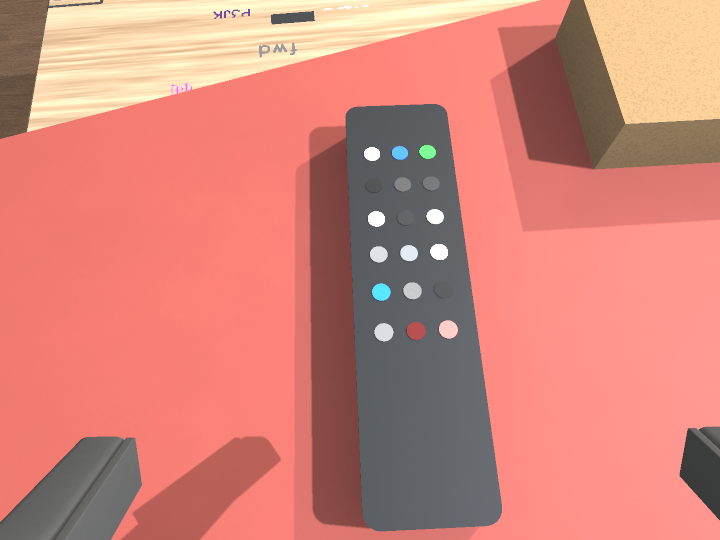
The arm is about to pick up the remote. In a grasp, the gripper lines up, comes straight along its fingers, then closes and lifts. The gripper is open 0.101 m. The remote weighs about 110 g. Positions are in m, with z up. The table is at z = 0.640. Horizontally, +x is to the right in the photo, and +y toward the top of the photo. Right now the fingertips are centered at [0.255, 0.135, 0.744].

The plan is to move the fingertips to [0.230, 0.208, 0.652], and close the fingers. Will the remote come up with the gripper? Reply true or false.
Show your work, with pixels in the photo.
Open fingertips: [195, 285] and [448, 281]
Their height above the table: 0.012 m
Way in: a finger hits the remote at [473, 303].
Answer: false
